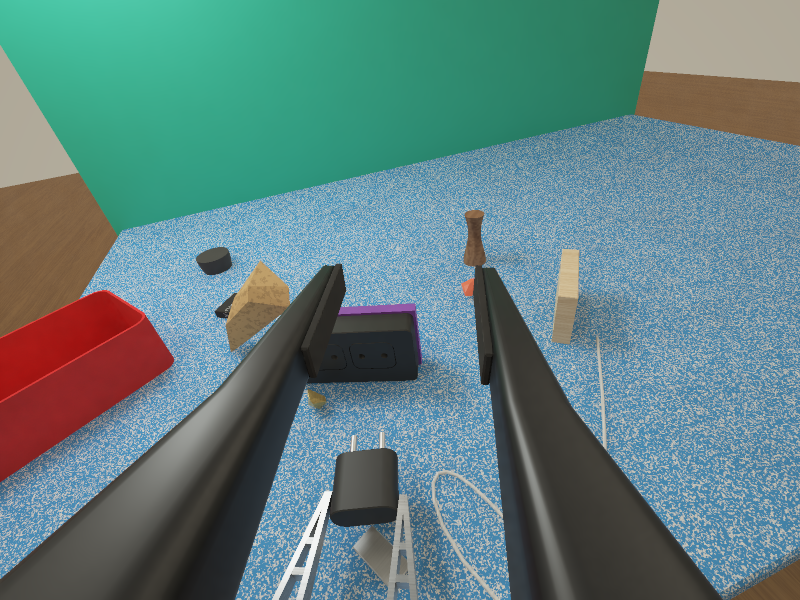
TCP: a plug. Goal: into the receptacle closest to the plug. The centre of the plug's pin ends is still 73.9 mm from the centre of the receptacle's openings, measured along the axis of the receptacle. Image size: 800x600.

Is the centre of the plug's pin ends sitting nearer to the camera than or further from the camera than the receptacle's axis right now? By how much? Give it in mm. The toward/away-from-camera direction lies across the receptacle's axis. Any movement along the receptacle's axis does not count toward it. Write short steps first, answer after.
Leading end at x=368, y=434, receptacle at x=372, y=356
Gap along the axis ≈ 73.9 mm
Pushed straight in, it lands at x=381, y=356
Its miss has a component of 1.2 px nearer to the camera
Scale that way ≈ 0.86 px/mm
Offset = 1.2 / 0.86 = 1.4 mm
So: Nearer, 1.4 mm
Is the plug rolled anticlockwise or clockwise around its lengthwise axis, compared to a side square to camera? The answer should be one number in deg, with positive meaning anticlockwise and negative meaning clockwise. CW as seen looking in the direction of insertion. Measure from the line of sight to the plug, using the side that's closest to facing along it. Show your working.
Across its leading end, its midline runs from x=351, y=436 to x=385, y=432
Square to the camera, that would run from x=350, y=434 to x=385, y=435
So it's rolled about 12° anticlockwise
So: 12
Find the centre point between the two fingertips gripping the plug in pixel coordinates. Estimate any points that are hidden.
x=366, y=495
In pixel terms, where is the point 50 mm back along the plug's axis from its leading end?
x=364, y=512
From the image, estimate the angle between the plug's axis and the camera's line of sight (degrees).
56°
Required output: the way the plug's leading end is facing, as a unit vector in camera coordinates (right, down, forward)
[-0.04, -0.60, 0.80]
